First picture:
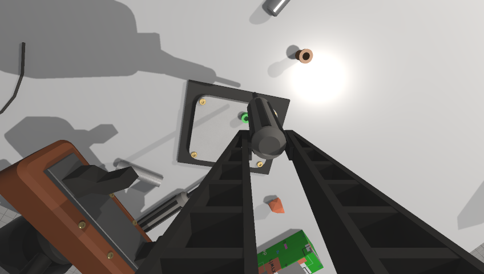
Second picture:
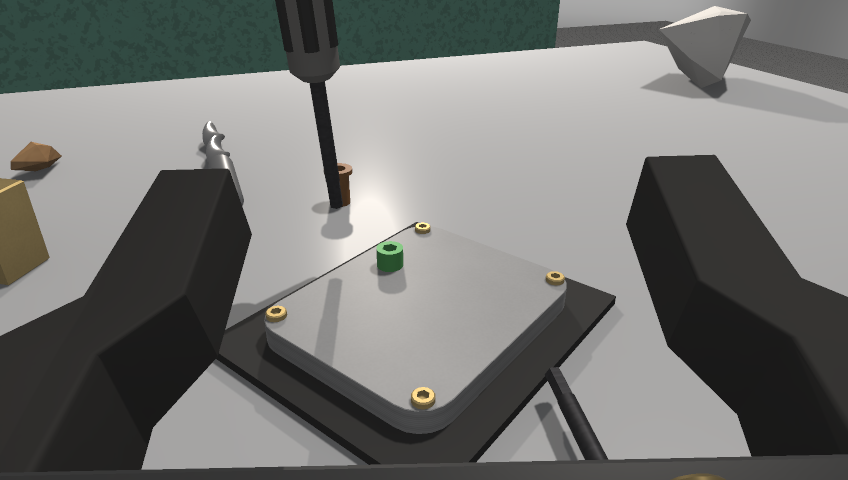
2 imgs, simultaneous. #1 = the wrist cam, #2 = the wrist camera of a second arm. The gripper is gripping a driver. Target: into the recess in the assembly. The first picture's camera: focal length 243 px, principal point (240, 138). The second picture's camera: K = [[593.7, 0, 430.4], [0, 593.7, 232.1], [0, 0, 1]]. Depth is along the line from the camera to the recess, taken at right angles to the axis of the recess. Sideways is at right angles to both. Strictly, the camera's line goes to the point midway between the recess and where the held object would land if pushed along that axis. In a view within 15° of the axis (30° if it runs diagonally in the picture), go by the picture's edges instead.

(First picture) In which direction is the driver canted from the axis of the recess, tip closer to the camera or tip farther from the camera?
farther

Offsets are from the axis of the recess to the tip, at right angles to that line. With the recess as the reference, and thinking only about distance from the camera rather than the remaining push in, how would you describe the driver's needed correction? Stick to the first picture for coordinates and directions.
Further from the camera

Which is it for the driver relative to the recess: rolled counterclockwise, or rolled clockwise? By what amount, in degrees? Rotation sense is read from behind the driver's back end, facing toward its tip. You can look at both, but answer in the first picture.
Can't tell exactly from this view: probably between 11.0° clockwise and 22.0° counterclockwise. A closer look or another angle would help.

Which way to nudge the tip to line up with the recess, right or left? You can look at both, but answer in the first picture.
left

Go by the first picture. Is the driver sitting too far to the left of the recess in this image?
No

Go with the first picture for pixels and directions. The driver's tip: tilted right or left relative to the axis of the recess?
right

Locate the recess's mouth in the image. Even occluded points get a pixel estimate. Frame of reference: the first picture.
(246, 118)

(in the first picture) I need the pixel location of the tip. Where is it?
(254, 94)

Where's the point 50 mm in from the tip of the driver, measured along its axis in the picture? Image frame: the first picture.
(258, 108)

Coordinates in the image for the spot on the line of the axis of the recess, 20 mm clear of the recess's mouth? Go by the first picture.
(249, 125)

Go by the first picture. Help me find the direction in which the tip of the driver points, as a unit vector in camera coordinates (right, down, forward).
[0.00, -0.36, 0.93]

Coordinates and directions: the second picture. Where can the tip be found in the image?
(336, 206)

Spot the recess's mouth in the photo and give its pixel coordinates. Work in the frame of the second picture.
(389, 247)

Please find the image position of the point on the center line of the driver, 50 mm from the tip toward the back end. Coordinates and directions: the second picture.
(314, 63)

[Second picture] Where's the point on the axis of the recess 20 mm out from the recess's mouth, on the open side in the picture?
(388, 192)

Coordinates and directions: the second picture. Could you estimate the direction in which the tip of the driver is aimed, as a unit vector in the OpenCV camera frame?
[0.05, 0.83, 0.55]

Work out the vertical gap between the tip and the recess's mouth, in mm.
7 mm

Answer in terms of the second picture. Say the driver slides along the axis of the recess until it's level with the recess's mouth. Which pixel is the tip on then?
(338, 224)

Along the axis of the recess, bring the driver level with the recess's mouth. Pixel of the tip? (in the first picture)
(253, 92)

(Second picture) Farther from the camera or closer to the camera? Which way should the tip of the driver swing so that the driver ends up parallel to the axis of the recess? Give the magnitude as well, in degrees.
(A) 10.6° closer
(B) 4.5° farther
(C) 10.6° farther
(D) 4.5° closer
D

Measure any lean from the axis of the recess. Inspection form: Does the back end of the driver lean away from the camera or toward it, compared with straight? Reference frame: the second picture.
The back end leans 4.5° toward the camera.
